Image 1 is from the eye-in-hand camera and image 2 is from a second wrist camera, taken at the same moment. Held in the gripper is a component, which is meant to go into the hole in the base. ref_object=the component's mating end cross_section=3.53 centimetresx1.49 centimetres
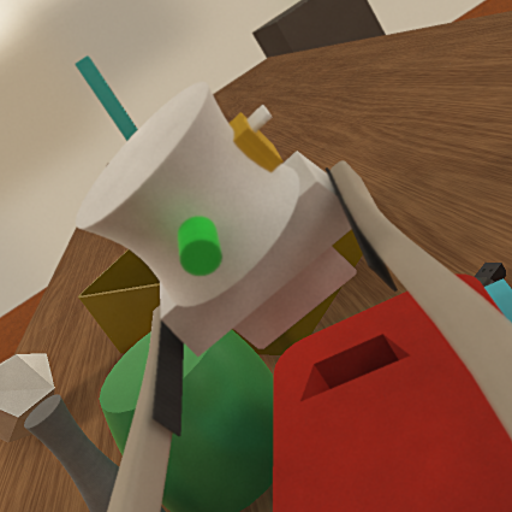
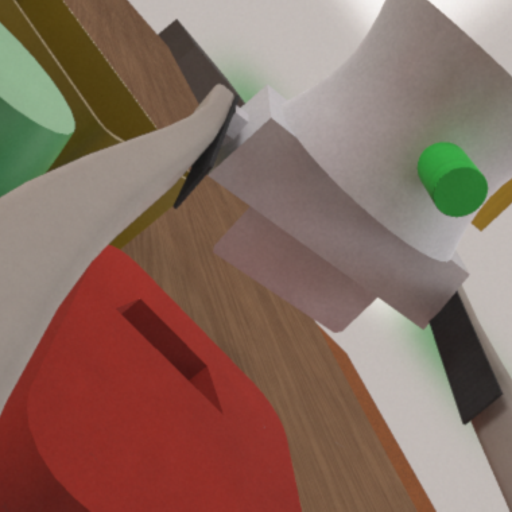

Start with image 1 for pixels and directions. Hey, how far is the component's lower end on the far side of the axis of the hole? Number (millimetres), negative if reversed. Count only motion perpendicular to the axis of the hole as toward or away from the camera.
-5
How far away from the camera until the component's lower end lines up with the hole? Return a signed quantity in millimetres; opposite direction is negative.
5
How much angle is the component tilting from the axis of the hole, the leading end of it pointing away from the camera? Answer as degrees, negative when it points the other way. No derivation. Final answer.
9
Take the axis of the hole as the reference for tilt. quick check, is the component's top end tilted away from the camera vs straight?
no
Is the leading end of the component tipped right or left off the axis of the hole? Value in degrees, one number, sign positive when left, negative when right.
-13
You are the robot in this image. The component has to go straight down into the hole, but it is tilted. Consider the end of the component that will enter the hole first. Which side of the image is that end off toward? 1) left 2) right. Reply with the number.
2
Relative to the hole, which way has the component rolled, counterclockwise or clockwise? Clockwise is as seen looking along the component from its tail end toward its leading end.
Counterclockwise
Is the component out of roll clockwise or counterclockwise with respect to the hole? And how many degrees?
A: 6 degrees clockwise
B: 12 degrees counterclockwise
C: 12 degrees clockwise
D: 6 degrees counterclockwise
D
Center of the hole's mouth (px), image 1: (350,363)
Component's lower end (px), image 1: (302,297)
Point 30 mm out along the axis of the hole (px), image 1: (301,287)
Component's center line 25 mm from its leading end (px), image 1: (243,245)
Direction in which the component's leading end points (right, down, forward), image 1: [0.71, 0.62, 0.34]
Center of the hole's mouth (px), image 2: (173,347)
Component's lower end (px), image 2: (274,275)
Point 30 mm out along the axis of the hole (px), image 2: (273,266)
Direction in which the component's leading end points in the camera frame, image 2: [-0.66, 0.70, 0.28]
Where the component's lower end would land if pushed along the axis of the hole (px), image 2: (171,359)
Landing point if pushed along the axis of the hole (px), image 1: (352,375)
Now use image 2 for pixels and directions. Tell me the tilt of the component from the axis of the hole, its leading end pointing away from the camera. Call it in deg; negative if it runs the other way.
15
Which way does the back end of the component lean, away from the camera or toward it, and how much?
Toward the camera, 15 degrees.
